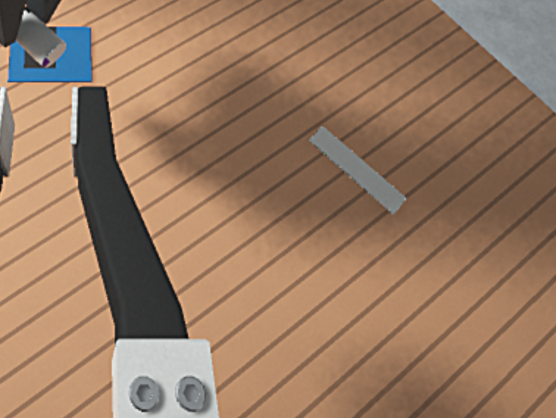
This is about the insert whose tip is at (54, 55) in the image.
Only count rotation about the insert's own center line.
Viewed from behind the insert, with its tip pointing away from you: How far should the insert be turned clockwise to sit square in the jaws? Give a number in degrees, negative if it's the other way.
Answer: -27.2
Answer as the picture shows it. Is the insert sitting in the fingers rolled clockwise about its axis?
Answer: No
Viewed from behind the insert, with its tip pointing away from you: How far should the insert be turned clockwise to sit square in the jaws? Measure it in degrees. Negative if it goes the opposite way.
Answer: -27.2
